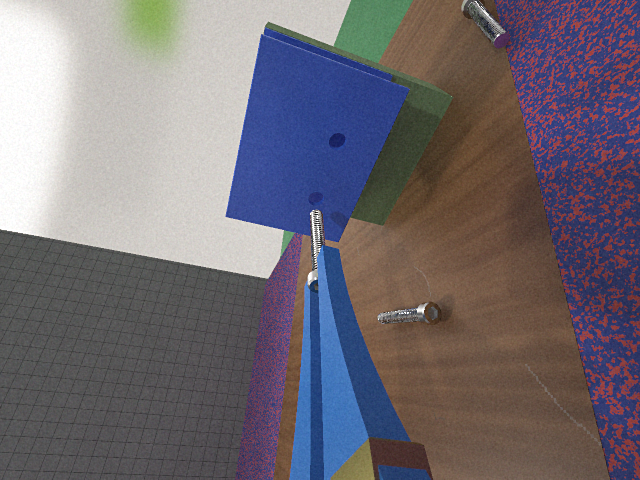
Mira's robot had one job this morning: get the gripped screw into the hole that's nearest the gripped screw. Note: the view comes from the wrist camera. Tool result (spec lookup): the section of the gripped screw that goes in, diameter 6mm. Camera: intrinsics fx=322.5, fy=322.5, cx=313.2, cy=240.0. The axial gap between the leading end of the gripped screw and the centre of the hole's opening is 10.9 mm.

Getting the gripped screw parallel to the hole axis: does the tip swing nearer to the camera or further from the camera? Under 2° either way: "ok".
Further
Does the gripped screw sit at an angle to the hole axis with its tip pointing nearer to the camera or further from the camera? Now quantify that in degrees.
Nearer, 4.6°
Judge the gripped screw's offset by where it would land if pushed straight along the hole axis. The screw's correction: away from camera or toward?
Toward the camera.
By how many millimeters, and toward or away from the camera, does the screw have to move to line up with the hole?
1.5 mm toward the camera.
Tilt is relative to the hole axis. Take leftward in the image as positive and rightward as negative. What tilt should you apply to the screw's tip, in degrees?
2.4°
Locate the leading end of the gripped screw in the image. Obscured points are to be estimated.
(316, 214)
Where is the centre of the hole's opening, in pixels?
(316, 198)
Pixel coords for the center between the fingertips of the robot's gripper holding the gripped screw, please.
(320, 265)
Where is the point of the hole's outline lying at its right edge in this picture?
(323, 197)
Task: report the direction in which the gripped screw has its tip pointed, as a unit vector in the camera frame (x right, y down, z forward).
[-0.03, -0.67, 0.74]
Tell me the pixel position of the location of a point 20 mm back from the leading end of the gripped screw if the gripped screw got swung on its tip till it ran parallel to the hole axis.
(319, 241)
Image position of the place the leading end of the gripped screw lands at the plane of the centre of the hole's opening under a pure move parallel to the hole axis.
(314, 201)
